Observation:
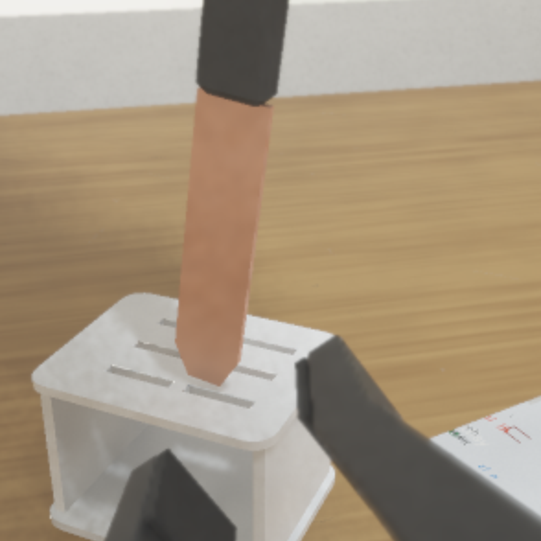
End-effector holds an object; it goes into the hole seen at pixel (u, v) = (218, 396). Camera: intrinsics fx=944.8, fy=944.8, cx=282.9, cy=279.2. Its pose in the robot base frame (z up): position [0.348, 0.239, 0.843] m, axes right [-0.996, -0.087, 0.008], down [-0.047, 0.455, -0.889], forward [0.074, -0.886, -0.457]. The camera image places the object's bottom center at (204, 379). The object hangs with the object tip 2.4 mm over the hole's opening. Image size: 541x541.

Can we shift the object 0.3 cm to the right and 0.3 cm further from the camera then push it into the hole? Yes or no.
No. That move goes the wrong way. Tilt the object's upper end 7° to the left and 3° further from the camera, pivoting on its bottom. Move the object 0.3 cm to the right and 0.3 cm nearer to the camera. Then slide it straight in.
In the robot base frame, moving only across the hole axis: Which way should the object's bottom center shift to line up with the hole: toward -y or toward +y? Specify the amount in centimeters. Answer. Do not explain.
0.3 cm +y
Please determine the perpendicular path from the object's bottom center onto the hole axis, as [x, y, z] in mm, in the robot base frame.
[-3.7, 2.8, 0.0]
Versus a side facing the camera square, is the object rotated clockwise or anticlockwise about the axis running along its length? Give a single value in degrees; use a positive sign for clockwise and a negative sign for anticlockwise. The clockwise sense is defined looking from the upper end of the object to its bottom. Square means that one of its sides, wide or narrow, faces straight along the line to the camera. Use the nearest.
24
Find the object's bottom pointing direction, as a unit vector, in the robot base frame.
[0.12, -0.04, -0.99]
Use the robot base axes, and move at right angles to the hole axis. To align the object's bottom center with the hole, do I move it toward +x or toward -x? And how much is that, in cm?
0.4 cm -x
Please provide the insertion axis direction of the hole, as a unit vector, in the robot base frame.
[0.00, 0.00, -1.00]
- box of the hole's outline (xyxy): [183, 384, 255, 408]
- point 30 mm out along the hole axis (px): (215, 279)
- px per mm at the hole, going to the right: 4.4
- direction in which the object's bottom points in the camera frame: [-0.13, 0.86, 0.50]
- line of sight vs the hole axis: 56°
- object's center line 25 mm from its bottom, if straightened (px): (201, 283)
